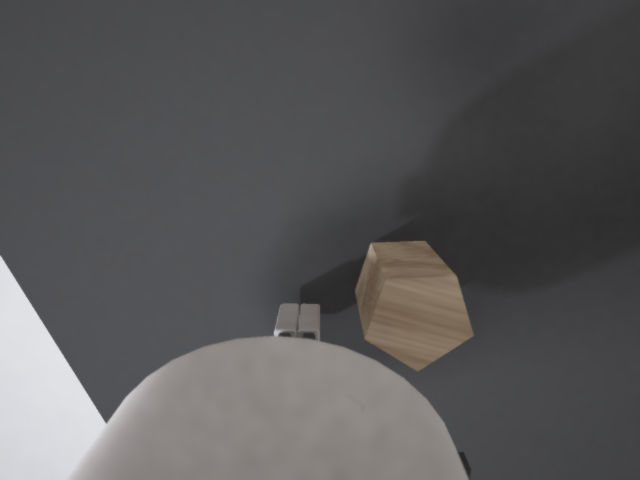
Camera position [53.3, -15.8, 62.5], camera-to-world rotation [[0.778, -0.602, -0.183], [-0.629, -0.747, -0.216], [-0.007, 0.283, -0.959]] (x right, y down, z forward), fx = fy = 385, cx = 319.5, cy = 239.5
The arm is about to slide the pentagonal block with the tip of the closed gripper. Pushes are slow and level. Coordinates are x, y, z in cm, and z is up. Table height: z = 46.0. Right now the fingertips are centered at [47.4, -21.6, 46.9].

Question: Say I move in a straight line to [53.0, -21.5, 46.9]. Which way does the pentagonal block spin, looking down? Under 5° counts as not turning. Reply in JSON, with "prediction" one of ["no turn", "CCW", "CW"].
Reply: {"prediction": "CW"}

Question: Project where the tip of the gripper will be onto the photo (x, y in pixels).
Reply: [400, 240]

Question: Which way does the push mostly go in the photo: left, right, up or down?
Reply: right
